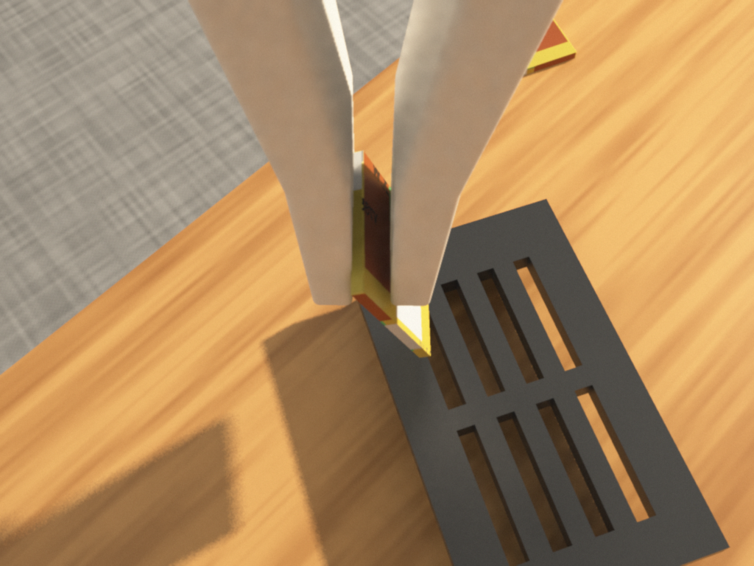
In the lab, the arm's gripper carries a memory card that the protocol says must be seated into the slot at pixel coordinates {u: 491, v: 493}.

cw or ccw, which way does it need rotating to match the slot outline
ccw
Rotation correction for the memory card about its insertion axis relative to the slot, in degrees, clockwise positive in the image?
-18
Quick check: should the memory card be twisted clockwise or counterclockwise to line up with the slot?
counterclockwise
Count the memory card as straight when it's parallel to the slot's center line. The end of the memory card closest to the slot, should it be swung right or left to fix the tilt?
It should be swung left.
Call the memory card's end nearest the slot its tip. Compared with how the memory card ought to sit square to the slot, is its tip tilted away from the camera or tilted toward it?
Away from the camera
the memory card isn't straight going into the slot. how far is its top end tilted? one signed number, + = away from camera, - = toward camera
-8°
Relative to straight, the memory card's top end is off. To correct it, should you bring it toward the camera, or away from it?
away
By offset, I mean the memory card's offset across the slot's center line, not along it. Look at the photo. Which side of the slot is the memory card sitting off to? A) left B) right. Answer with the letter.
A
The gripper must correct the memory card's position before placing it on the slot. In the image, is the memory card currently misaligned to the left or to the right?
To the left
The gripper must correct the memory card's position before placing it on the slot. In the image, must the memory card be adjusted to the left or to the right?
To the right
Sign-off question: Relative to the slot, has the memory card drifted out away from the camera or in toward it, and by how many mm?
Out away from the camera, 31.5 mm
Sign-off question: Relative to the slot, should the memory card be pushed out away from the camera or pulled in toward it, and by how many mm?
In toward the camera, 31.5 mm
